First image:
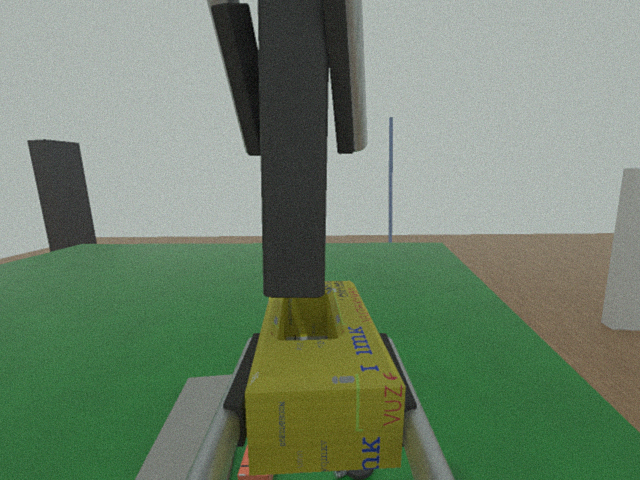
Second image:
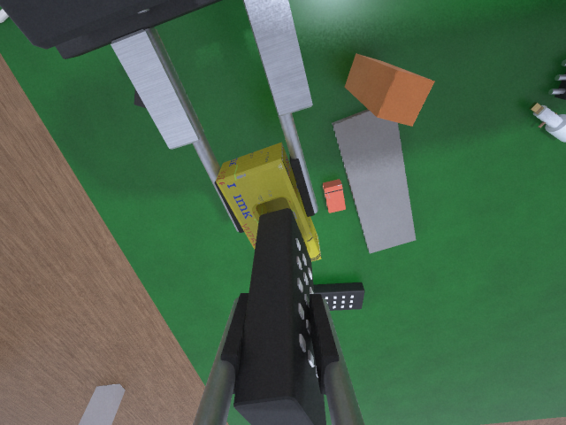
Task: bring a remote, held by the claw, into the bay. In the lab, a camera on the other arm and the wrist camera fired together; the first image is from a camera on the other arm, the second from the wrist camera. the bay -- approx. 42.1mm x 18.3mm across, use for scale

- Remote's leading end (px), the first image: [296, 276]
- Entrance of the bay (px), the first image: [306, 307]
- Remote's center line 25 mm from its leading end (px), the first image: [296, 202]
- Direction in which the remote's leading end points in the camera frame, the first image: [-0.01, 0.98, 0.19]
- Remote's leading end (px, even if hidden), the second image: [286, 240]
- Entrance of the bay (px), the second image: [282, 231]
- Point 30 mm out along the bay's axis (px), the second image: [282, 269]
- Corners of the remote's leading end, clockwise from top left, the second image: [259, 215], [289, 207], [311, 262], [284, 268]
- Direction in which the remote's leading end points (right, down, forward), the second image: [0.01, -0.58, 0.81]
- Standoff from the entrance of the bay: 12.6 mm
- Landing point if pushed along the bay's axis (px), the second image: [286, 226]
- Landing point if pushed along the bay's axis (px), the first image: [297, 311]
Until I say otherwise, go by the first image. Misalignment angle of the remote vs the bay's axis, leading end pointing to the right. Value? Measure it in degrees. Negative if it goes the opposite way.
-1
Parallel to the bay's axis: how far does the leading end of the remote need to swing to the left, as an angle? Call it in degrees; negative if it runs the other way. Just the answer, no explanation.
-1
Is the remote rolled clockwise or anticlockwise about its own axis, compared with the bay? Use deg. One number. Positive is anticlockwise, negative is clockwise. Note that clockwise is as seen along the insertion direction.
-2
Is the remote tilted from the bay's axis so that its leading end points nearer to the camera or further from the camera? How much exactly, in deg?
0 deg
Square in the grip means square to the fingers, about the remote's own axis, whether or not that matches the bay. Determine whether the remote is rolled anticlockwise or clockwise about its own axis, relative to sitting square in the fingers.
Anticlockwise
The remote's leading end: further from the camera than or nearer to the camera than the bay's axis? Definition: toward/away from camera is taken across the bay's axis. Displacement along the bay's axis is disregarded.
Nearer
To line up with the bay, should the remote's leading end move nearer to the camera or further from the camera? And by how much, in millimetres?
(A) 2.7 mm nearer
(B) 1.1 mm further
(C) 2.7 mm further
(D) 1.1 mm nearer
C
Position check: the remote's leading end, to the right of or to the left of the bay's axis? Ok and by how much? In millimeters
3.3 mm left
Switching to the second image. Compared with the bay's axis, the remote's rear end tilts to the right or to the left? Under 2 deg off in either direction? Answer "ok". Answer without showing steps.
ok
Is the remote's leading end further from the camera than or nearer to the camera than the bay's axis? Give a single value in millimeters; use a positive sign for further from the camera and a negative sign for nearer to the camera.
-3.6
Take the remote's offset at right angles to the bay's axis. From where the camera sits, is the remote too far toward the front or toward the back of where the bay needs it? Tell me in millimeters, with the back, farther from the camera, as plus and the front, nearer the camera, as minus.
-3.6 mm
